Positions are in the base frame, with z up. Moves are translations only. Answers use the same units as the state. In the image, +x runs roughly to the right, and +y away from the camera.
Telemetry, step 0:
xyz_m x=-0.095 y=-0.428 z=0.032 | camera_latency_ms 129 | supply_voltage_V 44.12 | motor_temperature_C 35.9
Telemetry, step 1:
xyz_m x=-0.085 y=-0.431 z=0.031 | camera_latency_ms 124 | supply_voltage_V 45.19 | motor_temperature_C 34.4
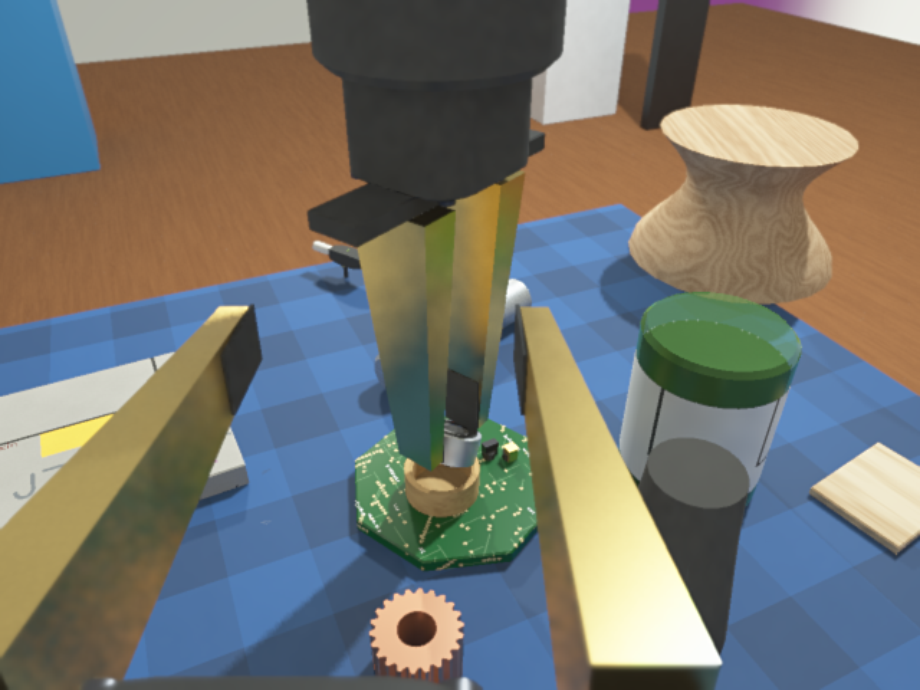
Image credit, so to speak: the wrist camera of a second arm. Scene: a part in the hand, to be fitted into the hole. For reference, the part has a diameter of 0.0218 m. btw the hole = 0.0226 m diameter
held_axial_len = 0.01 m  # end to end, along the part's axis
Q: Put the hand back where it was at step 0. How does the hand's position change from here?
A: x=-0.010 y=0.003 z=0.001
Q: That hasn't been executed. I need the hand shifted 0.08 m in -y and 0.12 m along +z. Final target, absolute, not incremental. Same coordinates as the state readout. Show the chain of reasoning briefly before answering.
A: Now at x=-0.085 y=-0.431 z=0.031
Move by x=0.000 y=-0.080 z=0.120
x: -0.085 + 0.000 = -0.085
y: -0.431 - 0.080 = -0.511
z: 0.031 + 0.120 = 0.151
Answer: x=-0.085 y=-0.511 z=0.151
